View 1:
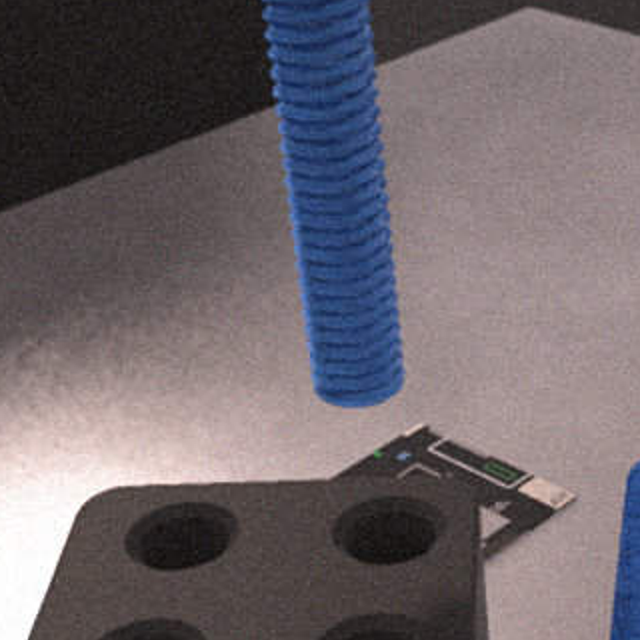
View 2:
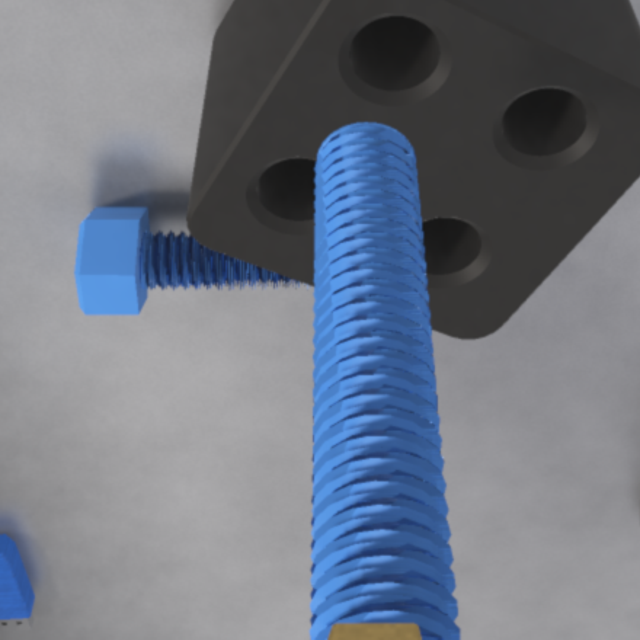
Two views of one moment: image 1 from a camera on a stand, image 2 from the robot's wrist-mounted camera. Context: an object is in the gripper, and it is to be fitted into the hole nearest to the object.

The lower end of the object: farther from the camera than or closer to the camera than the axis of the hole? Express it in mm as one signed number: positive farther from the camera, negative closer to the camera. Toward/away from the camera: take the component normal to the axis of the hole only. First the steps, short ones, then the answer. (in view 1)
View 1: leading end at (359, 385), hole at (388, 529)
View 2: leading end at (365, 158), hole at (395, 60)
Let g be the gap along the axis, d the offset away from view 1's camera, and s the offset to the right in view 1
s ≈ -2.4 mm
In view 1 it looks 24.7 mm out along the axis: 0.81 g + 0.59 d = 24.7
In view 2 it looks -6.0 mm across the axis (right is positive): -0.9 d + 0.45 s = -6.0
Solving: g = 26.5 mm, d = 5.5 mm
So: 5.5
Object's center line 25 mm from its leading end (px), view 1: (344, 252)
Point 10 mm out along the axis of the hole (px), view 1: (383, 482)
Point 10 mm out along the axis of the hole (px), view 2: (398, 94)
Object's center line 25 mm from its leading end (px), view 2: (370, 273)
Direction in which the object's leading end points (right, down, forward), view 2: [-0.06, -0.59, 0.81]
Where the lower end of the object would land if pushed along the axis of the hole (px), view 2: (361, 61)
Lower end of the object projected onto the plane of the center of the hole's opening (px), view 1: (373, 512)

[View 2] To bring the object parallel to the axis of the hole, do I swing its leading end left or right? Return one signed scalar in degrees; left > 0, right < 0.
0
